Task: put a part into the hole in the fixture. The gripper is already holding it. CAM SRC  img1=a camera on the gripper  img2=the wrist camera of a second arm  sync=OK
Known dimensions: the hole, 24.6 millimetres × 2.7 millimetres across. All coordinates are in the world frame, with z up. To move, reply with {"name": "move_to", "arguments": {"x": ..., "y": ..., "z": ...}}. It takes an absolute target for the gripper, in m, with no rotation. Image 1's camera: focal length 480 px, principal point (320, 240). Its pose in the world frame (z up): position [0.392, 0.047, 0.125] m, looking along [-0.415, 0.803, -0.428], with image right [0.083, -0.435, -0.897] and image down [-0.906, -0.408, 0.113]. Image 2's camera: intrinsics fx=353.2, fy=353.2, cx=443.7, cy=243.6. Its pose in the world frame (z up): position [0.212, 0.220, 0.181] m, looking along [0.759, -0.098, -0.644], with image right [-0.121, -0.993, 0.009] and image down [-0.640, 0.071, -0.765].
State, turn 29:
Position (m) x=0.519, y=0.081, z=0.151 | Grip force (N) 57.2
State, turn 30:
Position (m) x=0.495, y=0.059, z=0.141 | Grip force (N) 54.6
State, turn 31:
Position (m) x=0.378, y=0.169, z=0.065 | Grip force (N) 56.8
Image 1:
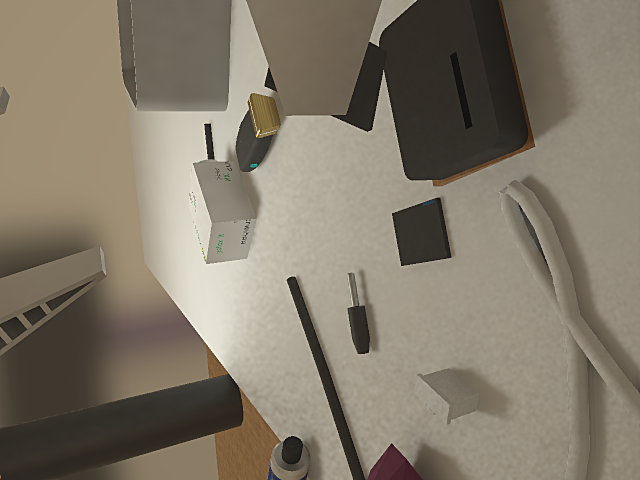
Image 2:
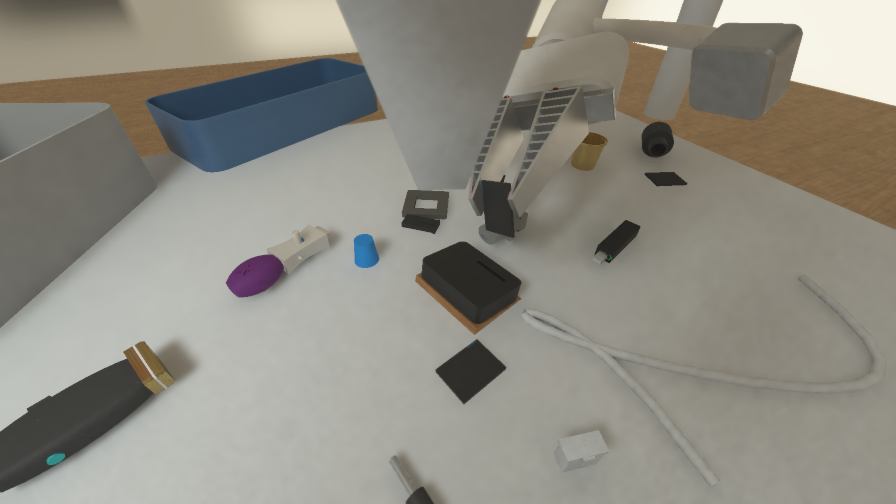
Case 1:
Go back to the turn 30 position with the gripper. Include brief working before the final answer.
Now at x=0.378, y=0.169, z=0.065
Move by x=0.117, y=-0.110, z=0.076
x: 0.378 + 0.117 = 0.495
y: 0.169 - 0.110 = 0.059
z: 0.065 + 0.076 = 0.141
Answer: {"name": "move_to", "arguments": {"x": 0.495, "y": 0.059, "z": 0.141}}

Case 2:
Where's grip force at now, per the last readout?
56.8 N
